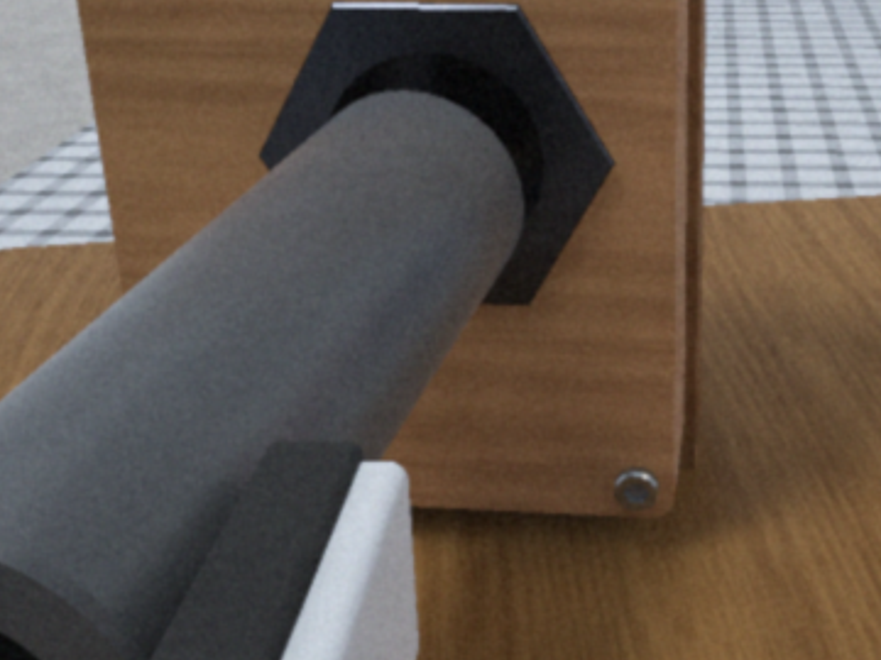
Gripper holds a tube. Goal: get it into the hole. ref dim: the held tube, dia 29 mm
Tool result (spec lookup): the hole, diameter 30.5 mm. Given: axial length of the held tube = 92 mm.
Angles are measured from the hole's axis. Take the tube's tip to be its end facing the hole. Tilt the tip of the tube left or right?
Left
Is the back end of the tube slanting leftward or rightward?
It slants leftward.
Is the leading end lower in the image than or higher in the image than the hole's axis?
lower
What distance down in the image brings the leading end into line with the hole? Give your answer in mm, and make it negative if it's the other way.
-1.5
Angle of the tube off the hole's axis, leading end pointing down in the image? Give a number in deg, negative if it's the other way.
-3
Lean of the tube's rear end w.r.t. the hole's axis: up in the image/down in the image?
down
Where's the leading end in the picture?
(415, 197)
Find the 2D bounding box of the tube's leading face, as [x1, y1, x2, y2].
[310, 91, 523, 296]
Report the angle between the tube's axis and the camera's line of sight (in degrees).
30 deg
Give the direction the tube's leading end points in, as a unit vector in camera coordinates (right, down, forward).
[0.18, -0.40, 0.90]
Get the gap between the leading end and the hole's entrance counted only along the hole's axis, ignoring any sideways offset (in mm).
10.3 mm
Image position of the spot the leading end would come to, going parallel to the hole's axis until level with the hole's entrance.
(433, 171)
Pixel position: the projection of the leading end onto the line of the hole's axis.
(415, 186)
